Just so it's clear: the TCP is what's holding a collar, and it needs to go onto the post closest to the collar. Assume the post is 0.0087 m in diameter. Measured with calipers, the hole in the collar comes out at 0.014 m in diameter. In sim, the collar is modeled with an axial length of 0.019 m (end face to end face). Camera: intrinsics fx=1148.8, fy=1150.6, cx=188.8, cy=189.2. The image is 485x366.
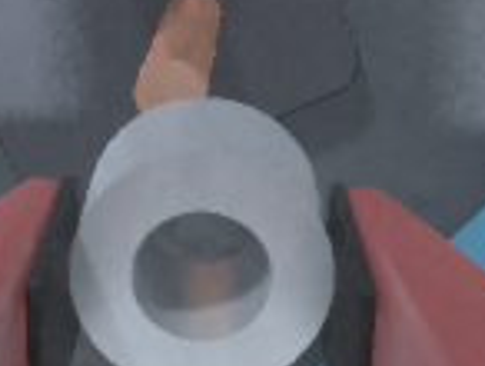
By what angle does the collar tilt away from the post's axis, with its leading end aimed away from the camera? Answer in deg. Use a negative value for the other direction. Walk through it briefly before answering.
If it were straight, the collar would be seen about 20° from end-on
It's seen about 21° from end-on
Its rear end leans 21 - 20 = 1° further from the camera, so its leading end points nearer to the camera
=> -1

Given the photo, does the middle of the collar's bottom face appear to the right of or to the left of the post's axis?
right

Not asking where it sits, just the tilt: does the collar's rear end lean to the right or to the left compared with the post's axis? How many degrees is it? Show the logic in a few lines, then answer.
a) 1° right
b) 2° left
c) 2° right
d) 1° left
Leading end at [203, 207]
10 mm back along its center line: [202, 241]
If it were straight, that would be at [199, 239]
The difference has a component of 3.6 px to the right
At about 9.43 px/mm, that's 3.6 / 9.43 = 0.4 mm
Its rear end leans asin(0.4 / 10) = 2° that way, so its leading end points to the left
=> c

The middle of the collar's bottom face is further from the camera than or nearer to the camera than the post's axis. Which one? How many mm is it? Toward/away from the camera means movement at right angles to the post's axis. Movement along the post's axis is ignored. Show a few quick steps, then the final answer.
Leading end at [203, 207], post at [170, 94]
Gap along the axis ≈ 11.5 mm
Pushed straight on, it lands at [207, 175]
Its miss has a component of 71.8 px further from the camera
Scale that way ≈ 7.85 px/mm
Offset = 71.8 / 7.85 = 9.1 mm
=> 9.1 mm further

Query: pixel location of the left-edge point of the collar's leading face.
[90, 186]

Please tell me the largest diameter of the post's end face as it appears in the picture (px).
72

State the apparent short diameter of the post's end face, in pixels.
69

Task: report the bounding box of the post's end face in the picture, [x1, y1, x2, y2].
[134, 59, 206, 128]

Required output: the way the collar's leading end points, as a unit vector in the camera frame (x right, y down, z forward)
[0.02, -0.34, 0.94]
